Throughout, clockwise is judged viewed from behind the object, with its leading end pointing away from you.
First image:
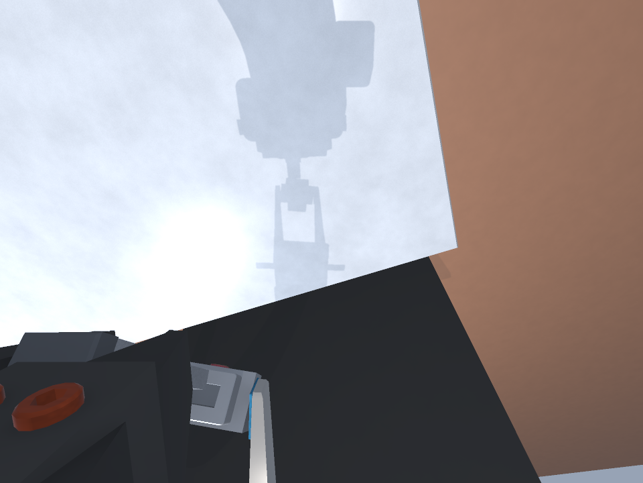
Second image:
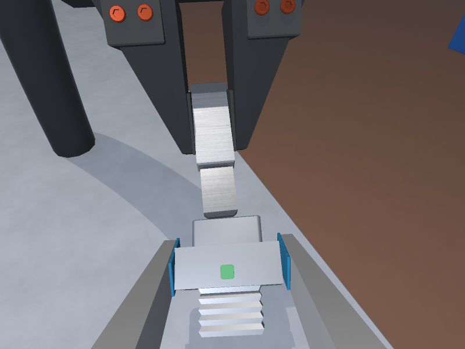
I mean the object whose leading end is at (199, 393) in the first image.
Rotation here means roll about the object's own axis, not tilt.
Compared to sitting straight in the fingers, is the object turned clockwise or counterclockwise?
counterclockwise
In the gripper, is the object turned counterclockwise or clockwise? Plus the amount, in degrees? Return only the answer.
counterclockwise, 6 deg
